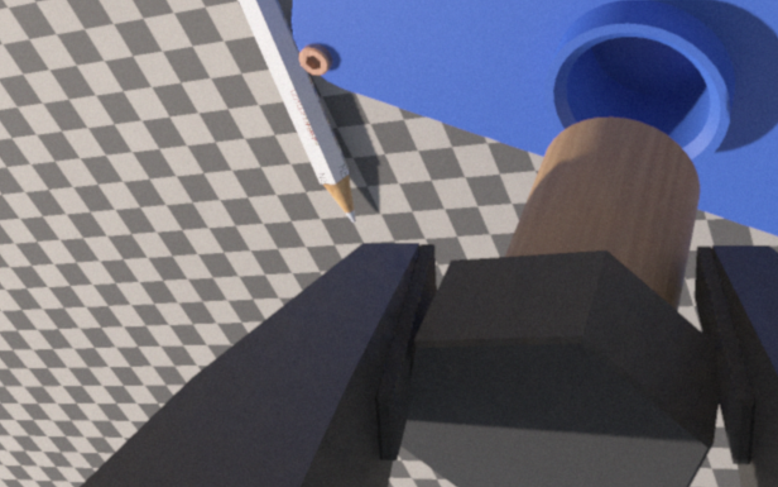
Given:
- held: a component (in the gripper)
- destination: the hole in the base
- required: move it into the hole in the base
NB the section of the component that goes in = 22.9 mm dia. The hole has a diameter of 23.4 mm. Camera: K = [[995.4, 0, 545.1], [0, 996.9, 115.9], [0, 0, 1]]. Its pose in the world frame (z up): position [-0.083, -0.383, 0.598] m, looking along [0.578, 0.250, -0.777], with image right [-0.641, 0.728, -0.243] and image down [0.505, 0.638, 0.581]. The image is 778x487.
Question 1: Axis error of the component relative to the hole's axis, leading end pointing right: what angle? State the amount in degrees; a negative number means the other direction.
0
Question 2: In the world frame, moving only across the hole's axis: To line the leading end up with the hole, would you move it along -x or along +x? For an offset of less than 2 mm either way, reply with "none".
none
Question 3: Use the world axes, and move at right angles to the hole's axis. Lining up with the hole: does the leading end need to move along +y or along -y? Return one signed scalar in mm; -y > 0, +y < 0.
0.5
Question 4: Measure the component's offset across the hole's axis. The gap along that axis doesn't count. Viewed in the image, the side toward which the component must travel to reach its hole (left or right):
Left
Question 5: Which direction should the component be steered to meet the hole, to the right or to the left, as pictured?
It should be steered to the left.
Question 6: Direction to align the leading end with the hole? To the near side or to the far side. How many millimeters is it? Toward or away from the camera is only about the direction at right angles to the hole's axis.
Far side, 0.9 mm
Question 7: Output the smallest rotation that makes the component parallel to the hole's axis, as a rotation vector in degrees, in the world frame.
[0, 0, 0]
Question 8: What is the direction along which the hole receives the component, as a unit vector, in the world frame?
[0.00, 0.00, -1.00]
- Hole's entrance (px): (635,105)
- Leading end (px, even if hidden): (622,173)
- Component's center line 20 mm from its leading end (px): (594,270)
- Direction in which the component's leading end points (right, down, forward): [0.24, -0.58, 0.78]
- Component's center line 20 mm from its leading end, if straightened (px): (594,270)
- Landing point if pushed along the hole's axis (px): (643,103)
